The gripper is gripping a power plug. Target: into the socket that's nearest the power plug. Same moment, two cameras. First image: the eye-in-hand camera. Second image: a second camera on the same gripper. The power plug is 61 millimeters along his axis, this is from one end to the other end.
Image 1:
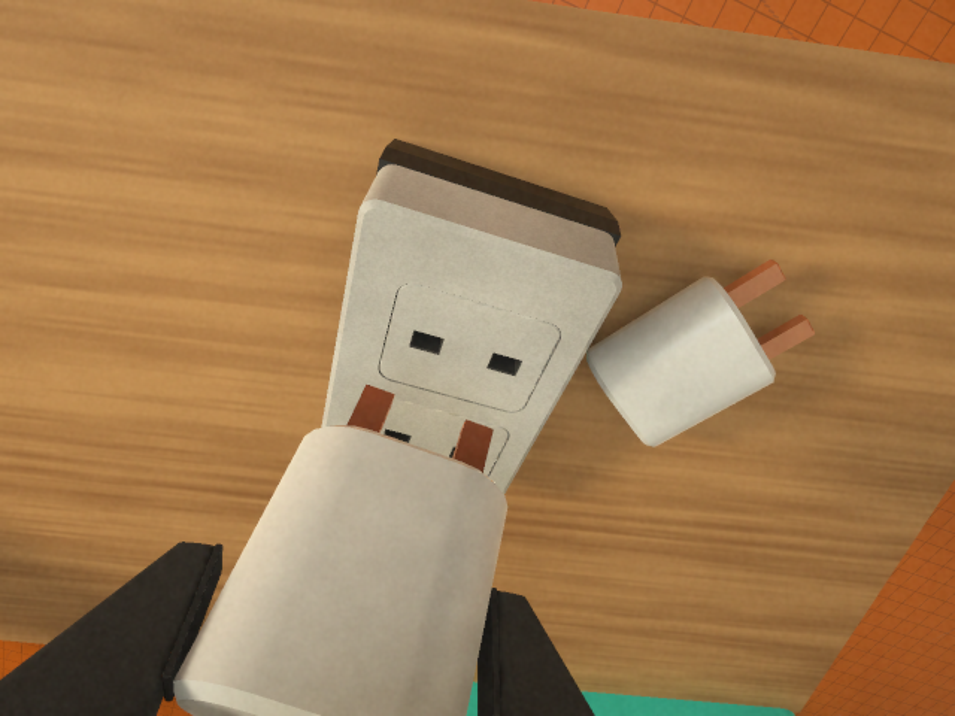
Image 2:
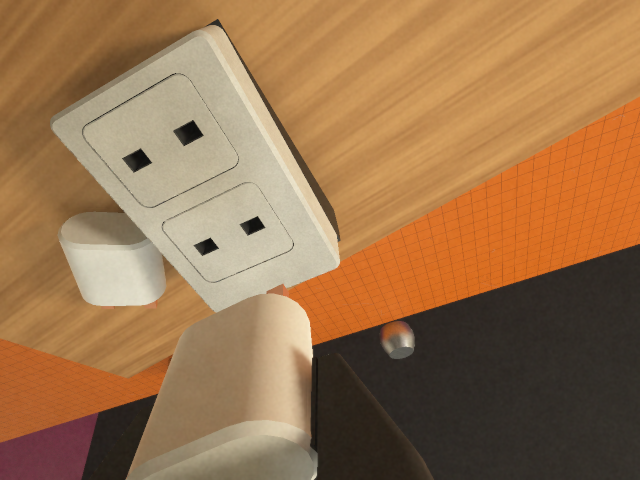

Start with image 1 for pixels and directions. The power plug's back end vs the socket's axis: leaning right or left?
Left
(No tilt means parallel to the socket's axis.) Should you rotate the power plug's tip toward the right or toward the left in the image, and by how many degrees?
Toward the left, 7°
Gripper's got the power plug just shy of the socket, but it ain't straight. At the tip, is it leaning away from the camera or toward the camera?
Toward
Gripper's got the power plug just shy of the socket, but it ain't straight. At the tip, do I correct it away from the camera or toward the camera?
Away
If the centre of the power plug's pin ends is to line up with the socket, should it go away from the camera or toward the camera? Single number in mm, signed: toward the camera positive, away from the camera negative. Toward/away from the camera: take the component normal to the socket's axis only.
-11
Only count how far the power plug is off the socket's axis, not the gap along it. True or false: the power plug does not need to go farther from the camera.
False
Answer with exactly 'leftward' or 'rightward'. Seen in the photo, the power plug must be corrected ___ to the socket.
rightward
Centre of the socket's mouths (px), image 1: (465, 353)
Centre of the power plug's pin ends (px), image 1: (429, 410)
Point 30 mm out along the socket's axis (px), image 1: (453, 438)
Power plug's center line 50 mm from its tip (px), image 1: (340, 659)
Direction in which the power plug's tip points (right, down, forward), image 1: [0.21, -0.69, 0.69]
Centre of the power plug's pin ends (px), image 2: (249, 304)
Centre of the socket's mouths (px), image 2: (229, 236)
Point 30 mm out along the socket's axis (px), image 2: (214, 285)
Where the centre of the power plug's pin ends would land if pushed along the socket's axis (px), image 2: (259, 248)
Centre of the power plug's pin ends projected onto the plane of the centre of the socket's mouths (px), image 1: (448, 316)
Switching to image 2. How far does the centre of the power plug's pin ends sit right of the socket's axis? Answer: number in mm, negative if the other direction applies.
13
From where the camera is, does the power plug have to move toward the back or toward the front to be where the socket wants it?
front
